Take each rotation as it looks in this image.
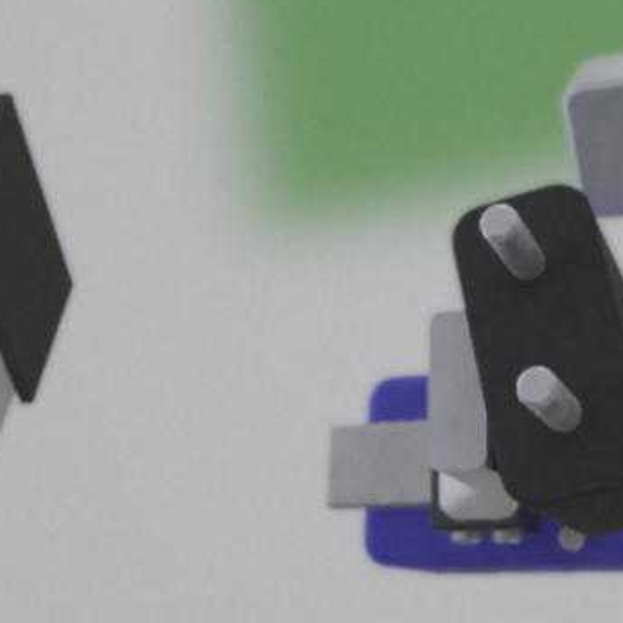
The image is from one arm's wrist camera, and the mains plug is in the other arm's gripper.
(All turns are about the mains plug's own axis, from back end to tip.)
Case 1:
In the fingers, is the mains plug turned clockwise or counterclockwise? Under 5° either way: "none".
Counterclockwise
